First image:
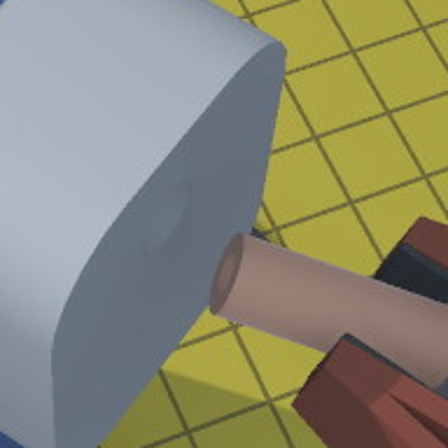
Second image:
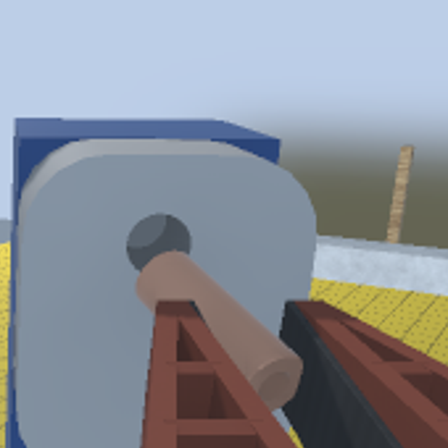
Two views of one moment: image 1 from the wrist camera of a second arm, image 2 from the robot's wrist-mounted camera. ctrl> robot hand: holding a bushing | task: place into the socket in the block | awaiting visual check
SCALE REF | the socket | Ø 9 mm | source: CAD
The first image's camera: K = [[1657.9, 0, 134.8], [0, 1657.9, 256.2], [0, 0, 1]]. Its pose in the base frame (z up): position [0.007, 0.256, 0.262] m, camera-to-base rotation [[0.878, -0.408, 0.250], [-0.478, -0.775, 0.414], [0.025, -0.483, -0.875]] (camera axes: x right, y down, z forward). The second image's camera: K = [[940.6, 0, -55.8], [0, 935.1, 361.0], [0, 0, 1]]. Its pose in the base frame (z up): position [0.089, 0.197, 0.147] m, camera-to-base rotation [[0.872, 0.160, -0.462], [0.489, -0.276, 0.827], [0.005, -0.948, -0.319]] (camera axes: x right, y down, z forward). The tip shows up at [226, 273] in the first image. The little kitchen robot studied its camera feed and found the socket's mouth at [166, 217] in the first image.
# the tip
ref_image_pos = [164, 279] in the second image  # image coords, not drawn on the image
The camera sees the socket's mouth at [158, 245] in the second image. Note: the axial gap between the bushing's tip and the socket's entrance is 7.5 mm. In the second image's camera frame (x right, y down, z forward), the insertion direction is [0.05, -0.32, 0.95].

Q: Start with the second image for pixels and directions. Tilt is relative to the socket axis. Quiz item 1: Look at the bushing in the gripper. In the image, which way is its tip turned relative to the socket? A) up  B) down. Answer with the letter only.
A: A

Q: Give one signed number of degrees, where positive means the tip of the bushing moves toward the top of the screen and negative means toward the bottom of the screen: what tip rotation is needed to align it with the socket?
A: -18

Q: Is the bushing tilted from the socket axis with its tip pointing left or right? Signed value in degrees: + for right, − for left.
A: -23

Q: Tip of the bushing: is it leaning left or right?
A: Left.

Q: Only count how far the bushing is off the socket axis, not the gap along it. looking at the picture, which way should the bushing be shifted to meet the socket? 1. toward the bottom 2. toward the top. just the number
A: 2

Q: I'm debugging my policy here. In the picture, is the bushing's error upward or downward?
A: Downward

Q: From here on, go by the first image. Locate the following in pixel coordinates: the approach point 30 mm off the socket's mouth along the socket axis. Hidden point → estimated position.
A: [429, 379]

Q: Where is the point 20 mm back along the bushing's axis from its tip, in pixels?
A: [406, 335]

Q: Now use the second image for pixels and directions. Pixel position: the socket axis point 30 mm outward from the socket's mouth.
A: [203, 300]

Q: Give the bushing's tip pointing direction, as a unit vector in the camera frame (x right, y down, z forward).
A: [-0.34, -0.57, 0.74]

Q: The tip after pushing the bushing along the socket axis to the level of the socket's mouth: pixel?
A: [155, 266]

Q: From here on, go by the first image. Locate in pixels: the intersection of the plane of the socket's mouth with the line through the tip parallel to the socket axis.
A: [164, 234]
